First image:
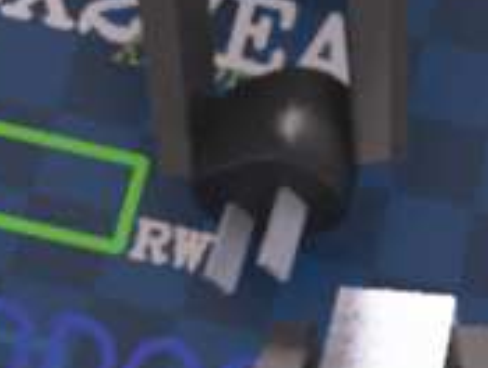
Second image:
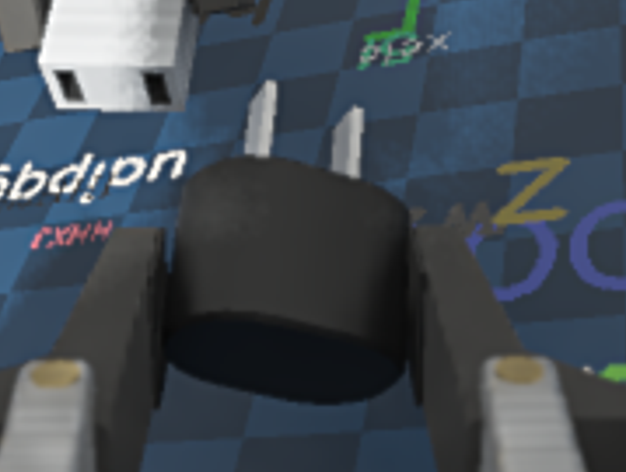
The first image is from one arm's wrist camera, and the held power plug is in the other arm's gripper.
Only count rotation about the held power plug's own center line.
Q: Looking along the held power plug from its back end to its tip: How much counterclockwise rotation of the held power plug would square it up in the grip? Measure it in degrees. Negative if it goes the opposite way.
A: 22
